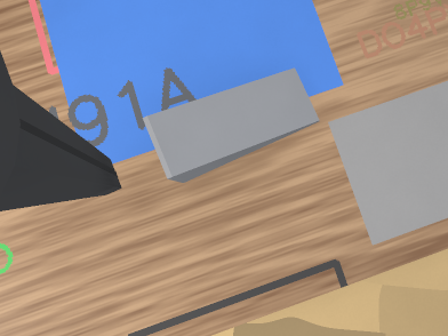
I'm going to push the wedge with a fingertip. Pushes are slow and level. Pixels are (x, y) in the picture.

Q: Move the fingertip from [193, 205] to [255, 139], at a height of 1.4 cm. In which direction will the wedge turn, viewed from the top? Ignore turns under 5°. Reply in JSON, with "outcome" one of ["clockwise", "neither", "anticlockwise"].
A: {"outcome": "anticlockwise"}
